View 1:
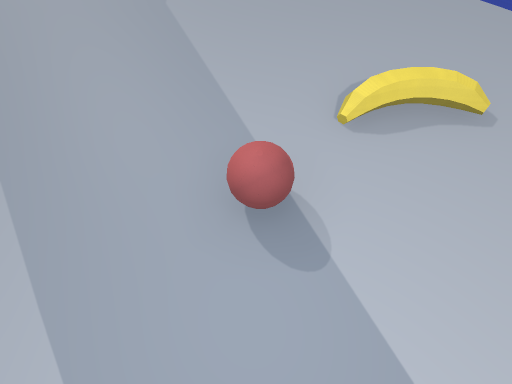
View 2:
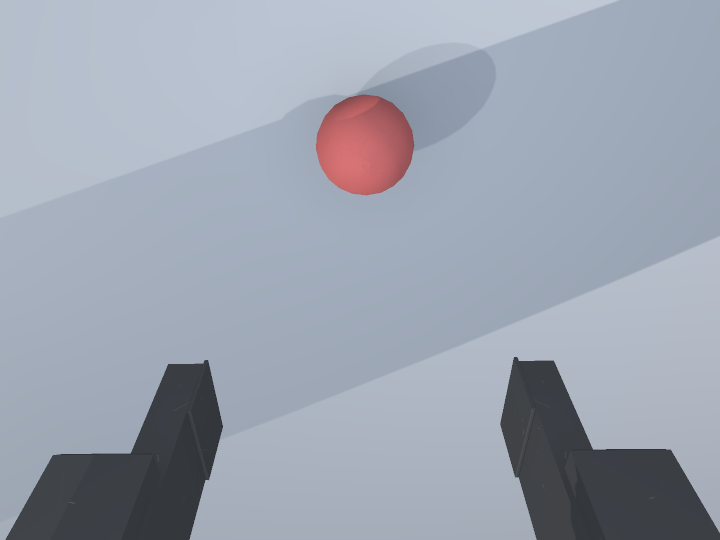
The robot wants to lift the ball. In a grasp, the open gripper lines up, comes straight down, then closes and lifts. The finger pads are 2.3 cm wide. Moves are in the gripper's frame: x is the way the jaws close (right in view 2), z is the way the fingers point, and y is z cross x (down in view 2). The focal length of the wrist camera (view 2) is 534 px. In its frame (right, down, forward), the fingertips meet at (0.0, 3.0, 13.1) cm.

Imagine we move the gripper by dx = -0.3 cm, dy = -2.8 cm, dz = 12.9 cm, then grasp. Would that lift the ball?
Yes

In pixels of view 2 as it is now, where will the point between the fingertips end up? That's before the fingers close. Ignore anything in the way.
(350, 113)

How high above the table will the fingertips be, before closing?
1.8 cm

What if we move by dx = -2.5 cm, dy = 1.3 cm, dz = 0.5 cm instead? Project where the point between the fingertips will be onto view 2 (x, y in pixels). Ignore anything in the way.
(268, 413)

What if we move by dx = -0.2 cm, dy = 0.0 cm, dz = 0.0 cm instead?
(354, 393)
